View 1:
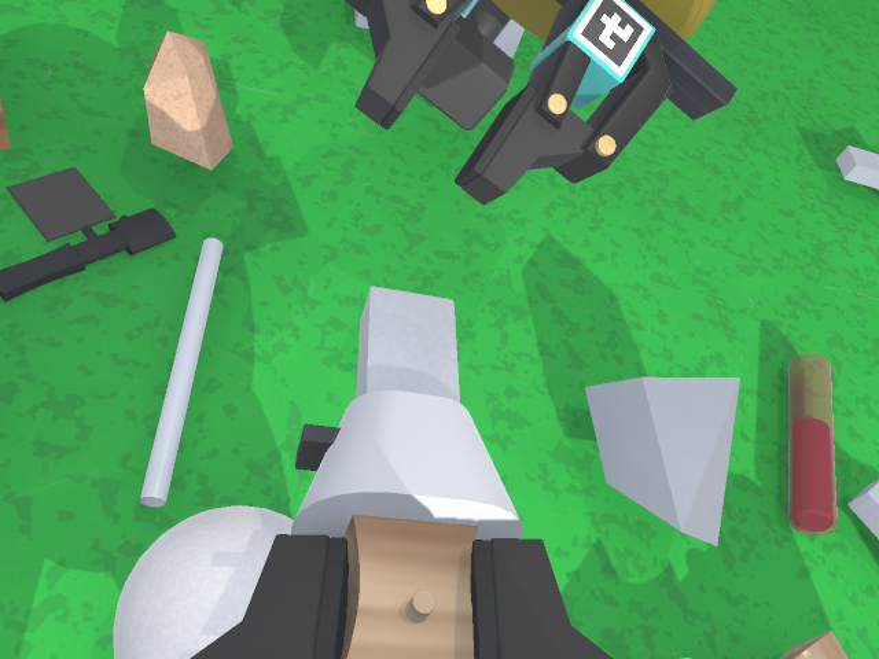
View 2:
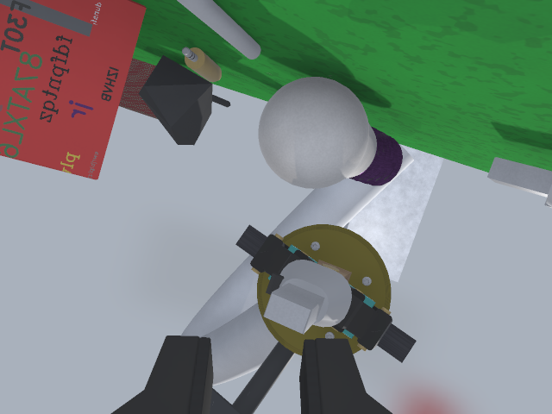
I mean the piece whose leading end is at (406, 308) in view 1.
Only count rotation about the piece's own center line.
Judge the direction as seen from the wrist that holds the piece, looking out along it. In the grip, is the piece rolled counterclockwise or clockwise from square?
clockwise
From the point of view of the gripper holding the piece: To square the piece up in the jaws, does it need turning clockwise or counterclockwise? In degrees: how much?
14° counterclockwise
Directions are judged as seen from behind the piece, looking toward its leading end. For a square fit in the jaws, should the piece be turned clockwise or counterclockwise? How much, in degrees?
14° counterclockwise
